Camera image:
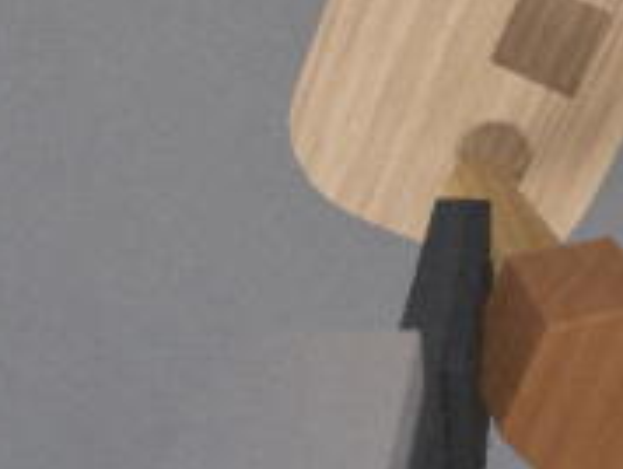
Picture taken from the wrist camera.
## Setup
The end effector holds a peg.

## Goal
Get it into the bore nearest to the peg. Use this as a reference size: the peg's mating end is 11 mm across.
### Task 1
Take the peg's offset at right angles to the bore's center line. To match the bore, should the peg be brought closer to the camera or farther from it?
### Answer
Closer

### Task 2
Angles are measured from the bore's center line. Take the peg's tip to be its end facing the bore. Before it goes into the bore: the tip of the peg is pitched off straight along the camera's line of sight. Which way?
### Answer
Away from the lens

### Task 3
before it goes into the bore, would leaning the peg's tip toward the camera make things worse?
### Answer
no

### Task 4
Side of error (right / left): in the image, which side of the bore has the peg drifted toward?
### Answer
Left

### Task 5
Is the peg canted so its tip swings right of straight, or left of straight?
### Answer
Left

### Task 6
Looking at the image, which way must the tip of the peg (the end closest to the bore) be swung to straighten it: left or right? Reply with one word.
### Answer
right

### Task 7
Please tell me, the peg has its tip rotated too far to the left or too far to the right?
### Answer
Too far to the left.
